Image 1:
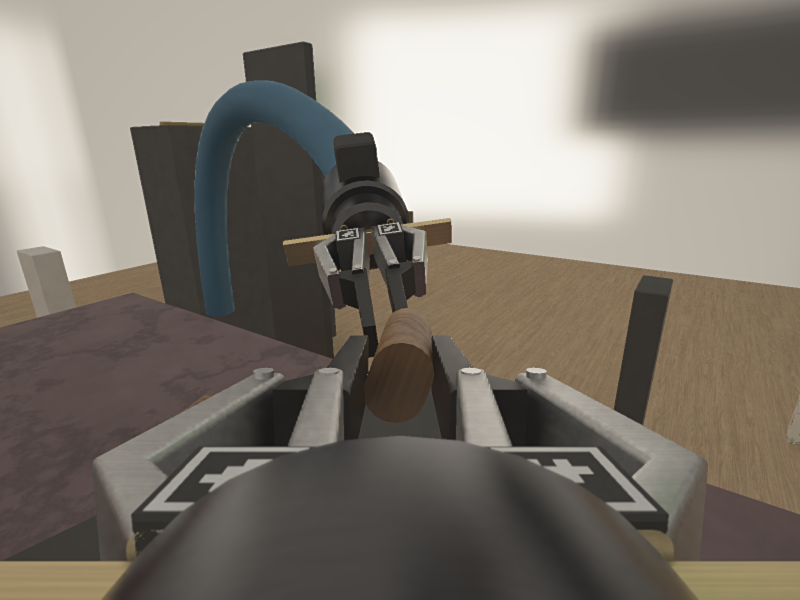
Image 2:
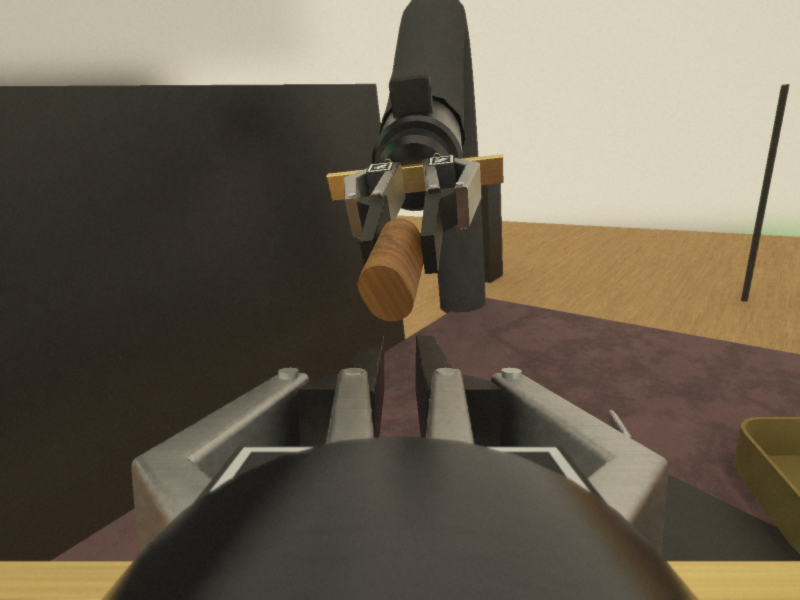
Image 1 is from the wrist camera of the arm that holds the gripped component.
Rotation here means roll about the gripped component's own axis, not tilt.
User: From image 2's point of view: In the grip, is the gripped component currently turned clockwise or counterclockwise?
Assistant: counterclockwise

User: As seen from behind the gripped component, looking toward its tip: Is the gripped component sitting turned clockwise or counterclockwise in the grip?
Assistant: clockwise
